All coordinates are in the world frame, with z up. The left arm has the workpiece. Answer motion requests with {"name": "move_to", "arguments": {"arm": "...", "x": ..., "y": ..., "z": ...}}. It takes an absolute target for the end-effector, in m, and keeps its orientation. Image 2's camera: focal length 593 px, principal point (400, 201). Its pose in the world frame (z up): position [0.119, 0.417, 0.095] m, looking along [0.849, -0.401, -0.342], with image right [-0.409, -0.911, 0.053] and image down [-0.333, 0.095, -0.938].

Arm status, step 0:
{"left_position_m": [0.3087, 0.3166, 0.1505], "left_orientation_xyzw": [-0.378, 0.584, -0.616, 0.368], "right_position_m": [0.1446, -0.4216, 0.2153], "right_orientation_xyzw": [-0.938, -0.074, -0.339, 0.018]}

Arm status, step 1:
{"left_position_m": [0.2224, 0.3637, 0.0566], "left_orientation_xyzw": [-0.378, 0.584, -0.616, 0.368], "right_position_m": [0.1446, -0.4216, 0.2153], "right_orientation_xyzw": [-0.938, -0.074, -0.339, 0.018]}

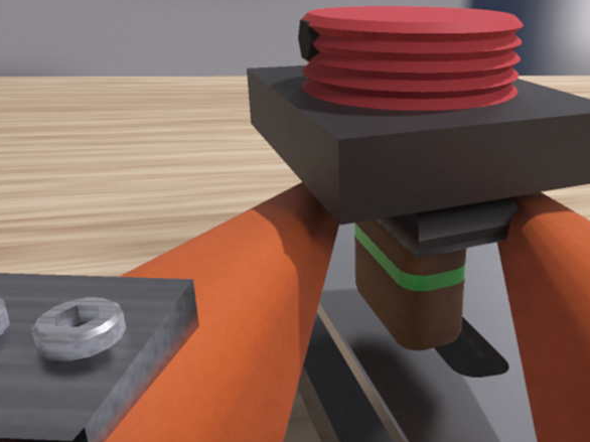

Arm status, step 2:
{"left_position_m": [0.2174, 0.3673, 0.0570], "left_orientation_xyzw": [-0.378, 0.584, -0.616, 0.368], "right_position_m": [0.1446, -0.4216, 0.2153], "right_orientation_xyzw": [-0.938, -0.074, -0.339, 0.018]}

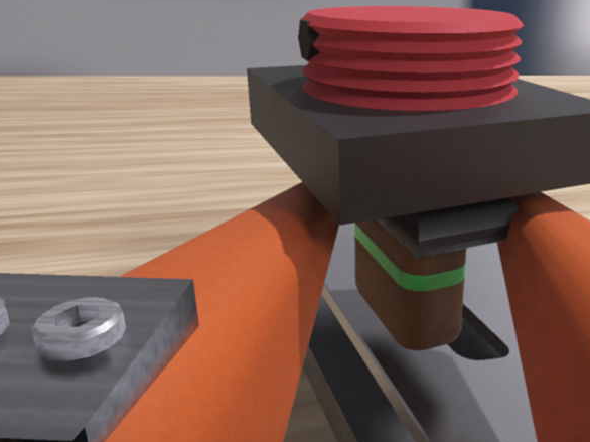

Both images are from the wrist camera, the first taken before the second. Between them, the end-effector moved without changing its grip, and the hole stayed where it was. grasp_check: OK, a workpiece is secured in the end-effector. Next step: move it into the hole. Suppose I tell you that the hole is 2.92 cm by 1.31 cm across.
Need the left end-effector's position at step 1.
[0.2224, 0.3637, 0.0566]

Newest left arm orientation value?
[-0.378, 0.584, -0.616, 0.368]
